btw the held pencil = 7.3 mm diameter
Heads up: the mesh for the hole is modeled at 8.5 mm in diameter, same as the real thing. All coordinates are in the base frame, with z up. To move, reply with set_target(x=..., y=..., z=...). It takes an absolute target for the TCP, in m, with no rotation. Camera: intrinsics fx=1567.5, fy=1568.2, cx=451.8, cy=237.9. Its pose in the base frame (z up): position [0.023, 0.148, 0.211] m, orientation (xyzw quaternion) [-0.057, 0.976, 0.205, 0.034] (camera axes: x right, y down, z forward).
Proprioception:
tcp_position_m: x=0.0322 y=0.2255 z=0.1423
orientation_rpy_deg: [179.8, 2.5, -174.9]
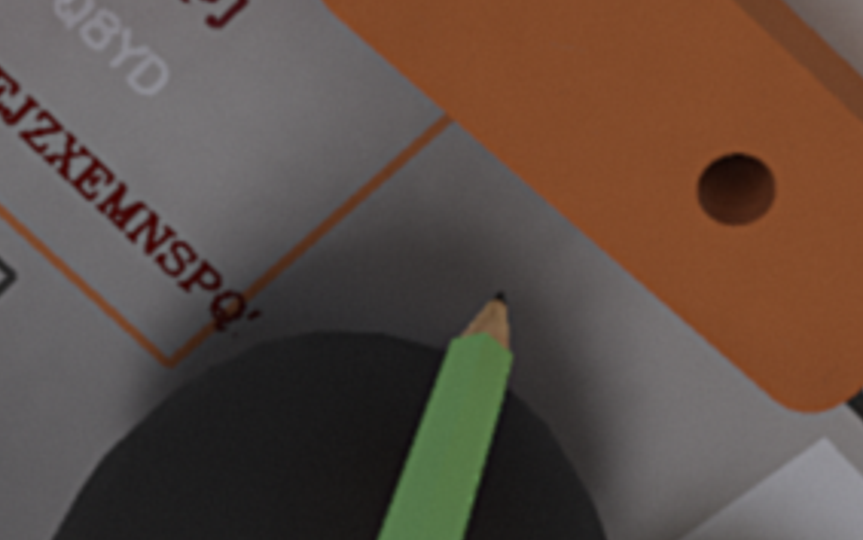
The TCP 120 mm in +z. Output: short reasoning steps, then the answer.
Now at x=0.0322 y=0.2255 z=0.1423
Move by x=0.0000 y=0.0000 z=0.1200
x: 0.0322 + 0.0000 = 0.0322
y: 0.2255 + 0.0000 = 0.2255
z: 0.1423 + 0.1200 = 0.2623
Answer: set_target(x=0.0322, y=0.2255, z=0.2623)
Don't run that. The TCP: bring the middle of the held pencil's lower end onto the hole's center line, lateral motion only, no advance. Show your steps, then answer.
Now at x=0.0322 y=0.2255 z=0.1423
Move by x=-0.0236 y=-0.0157 z=0.0000
x: 0.0322 - 0.0236 = 0.0086
y: 0.2255 - 0.0157 = 0.2098
z: 0.1423 + 0.0000 = 0.1423
Answer: set_target(x=0.0086, y=0.2098, z=0.1423)
